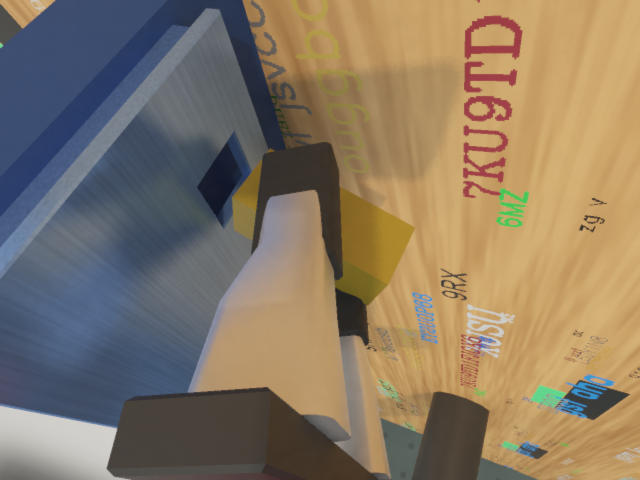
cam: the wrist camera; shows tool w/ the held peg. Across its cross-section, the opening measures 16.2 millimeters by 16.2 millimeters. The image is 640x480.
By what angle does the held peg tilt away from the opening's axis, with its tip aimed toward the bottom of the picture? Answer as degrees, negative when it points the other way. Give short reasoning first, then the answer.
Tip at [251, 190]
30 mm back along its center line: [362, 252]
If it were straight, that would be at [371, 222]
The difference has a component of 32.4 px toward the bottom of the picture
At about 4.46 px/mm, that's 32.4 / 4.46 = 7.3 mm
Its tail end leans asin(7.3 / 30) = 14° that way, so its tip points toward the top of the picture
Answer: -14
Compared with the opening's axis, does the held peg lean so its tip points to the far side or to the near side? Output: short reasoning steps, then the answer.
If it were straight, the held peg would be seen about 61° from end-on
It's seen about 74° from end-on
Its tail end leans 74 - 61 = 13° to the far side, so its tip points to the near side
Answer: Near side
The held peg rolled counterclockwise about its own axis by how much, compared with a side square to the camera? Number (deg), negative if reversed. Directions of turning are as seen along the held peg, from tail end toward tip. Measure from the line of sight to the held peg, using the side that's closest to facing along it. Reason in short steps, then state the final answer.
Across its tip, its midline runs from [233, 215] to [268, 168]
Square to the camera, that would run from [235, 219] to [267, 161]
So it's rolled about 28° clockwise
Answer: -28
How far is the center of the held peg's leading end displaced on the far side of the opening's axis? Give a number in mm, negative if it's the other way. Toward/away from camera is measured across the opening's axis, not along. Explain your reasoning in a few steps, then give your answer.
Tip at [251, 190], opening at [228, 181]
Gap along the axis ≈ 5.7 mm
Pushed straight in, it lands at [230, 185]
Its miss has a component of 2.8 px to the far side
Scale that way ≈ 2.24 px/mm
Offset = 2.8 / 2.24 = 1.2 mm
Answer: 1.2
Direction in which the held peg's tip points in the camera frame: [-0.87, -0.49, 0.07]
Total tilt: 19°
